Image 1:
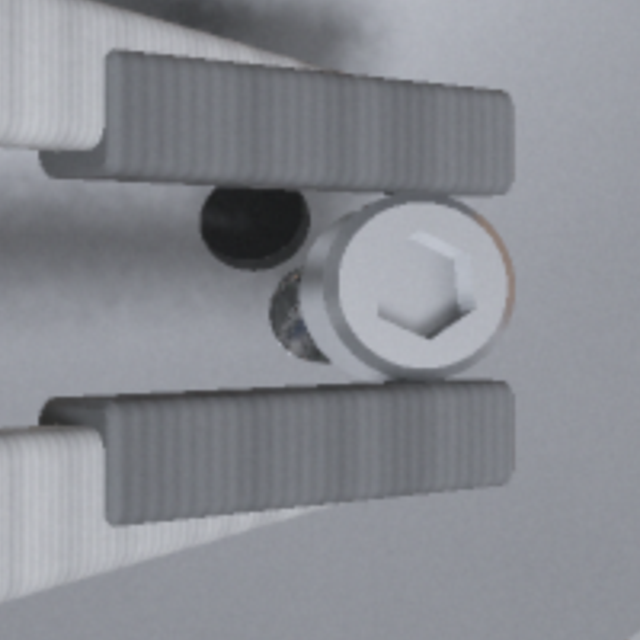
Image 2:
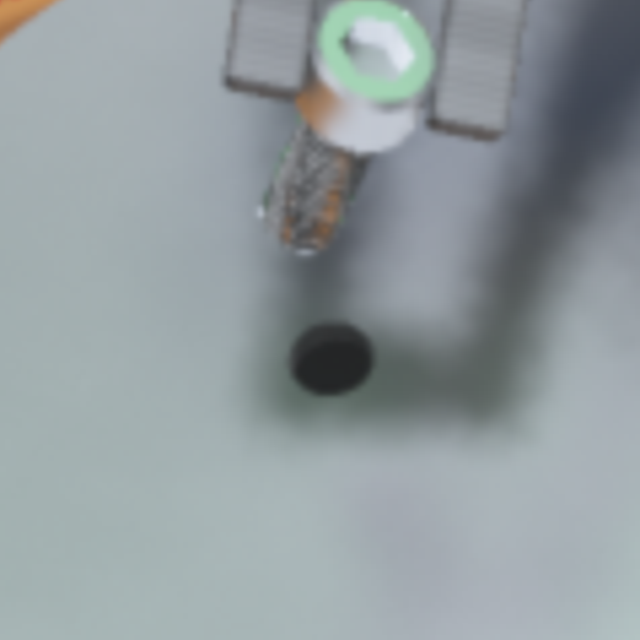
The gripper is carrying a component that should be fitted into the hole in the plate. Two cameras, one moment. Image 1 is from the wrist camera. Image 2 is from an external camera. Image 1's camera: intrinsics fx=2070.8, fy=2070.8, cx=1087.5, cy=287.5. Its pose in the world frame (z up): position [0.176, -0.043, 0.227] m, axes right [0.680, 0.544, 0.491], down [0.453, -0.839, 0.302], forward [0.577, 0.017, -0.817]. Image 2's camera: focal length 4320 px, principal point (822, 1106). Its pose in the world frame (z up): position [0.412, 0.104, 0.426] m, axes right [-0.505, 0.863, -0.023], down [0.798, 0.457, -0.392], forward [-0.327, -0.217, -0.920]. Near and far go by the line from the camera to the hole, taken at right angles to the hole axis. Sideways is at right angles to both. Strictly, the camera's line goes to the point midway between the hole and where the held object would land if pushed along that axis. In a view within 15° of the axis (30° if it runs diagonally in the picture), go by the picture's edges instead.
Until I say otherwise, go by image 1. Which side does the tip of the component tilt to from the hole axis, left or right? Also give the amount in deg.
12° left

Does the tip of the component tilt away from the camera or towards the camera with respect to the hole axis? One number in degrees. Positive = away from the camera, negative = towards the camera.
18

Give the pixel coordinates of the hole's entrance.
(255, 221)

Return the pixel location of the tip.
(321, 313)

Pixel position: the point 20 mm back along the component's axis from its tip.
(385, 296)

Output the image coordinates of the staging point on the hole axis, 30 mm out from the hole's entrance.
(320, 331)

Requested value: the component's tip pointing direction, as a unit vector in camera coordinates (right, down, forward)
[-0.53, 0.07, 0.84]

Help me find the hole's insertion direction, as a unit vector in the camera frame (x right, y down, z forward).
[-0.49, -0.30, 0.82]

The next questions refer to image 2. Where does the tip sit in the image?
(299, 218)

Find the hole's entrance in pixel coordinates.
(331, 359)

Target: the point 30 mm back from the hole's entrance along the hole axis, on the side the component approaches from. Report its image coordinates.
(292, 190)

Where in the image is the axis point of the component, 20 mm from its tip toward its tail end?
(349, 109)

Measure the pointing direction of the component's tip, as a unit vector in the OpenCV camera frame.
[-0.35, 0.34, 0.88]

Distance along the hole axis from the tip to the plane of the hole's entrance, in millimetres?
26 mm

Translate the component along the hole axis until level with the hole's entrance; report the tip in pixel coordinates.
(332, 365)

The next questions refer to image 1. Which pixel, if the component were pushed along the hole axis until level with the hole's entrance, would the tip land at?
(264, 219)

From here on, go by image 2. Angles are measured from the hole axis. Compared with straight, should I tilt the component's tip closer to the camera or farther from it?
Closer to the camera.

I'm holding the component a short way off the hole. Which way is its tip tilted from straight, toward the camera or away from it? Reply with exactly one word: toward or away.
away
